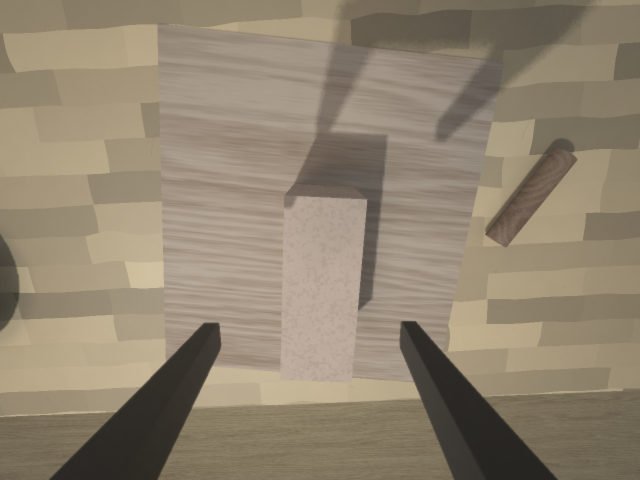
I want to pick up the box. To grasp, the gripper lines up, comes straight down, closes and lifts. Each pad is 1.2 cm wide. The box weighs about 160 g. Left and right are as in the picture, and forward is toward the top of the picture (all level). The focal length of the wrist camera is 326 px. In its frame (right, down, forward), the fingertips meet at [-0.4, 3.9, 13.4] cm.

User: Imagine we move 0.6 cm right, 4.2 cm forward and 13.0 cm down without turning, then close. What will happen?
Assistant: It's held firmly, and lifts cleanly.

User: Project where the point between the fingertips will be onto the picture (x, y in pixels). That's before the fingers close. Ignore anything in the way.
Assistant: [321, 195]

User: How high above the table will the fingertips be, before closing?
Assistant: 4.4 cm
